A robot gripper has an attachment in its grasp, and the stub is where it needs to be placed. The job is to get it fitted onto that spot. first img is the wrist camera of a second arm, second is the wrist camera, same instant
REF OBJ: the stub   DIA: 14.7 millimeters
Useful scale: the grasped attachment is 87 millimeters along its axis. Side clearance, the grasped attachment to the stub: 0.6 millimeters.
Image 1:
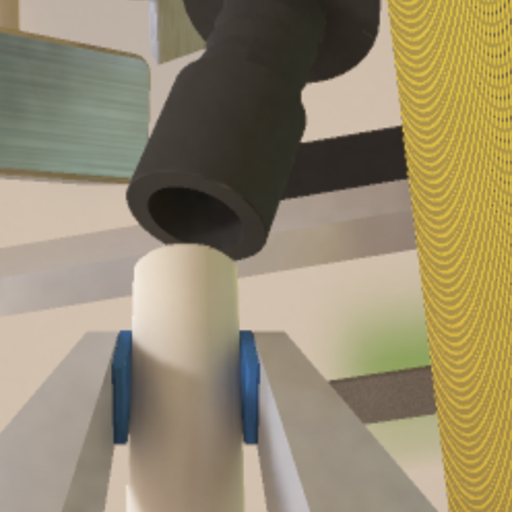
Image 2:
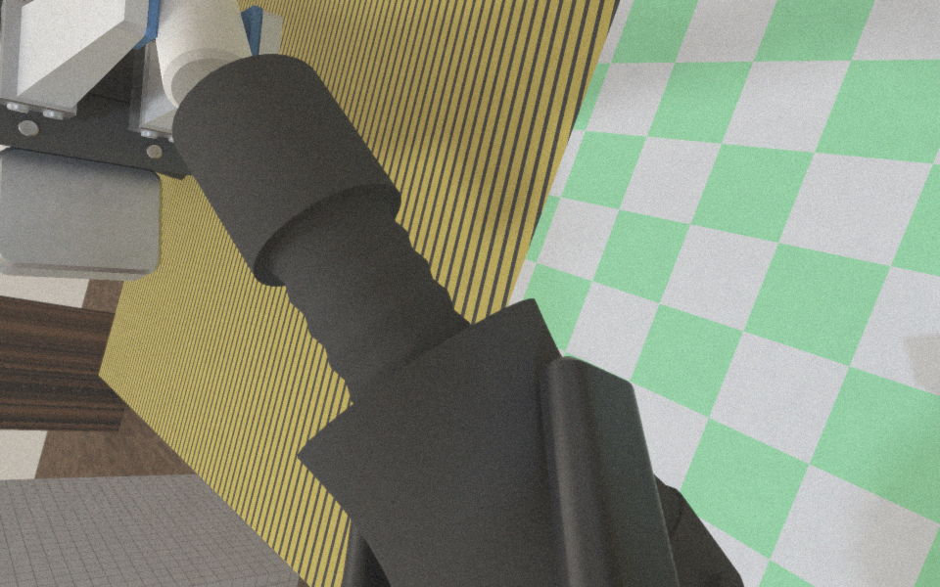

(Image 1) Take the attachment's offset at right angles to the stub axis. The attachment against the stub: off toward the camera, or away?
away
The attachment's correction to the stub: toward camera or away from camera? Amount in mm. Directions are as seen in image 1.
Toward camera, 7.3 mm.
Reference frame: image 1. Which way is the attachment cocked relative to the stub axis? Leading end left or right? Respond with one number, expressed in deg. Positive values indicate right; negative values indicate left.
-19
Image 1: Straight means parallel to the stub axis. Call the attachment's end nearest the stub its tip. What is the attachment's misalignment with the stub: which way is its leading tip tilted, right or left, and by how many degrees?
Left, 19 degrees
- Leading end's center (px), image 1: (195, 219)
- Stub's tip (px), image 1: (185, 266)
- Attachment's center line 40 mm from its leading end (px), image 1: (266, 37)
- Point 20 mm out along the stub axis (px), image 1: (185, 154)
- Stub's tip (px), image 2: (213, 91)
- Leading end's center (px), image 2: (251, 115)
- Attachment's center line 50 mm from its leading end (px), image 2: (434, 396)
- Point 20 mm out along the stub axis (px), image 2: (233, 181)
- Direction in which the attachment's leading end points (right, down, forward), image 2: [-0.56, -0.81, 0.19]
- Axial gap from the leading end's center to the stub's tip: 12.9 mm
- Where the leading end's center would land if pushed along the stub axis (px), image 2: (237, 58)
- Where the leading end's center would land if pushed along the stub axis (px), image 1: (195, 291)
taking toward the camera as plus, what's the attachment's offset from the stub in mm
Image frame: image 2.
+5.8 mm
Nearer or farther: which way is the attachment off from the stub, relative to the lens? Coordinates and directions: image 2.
Nearer
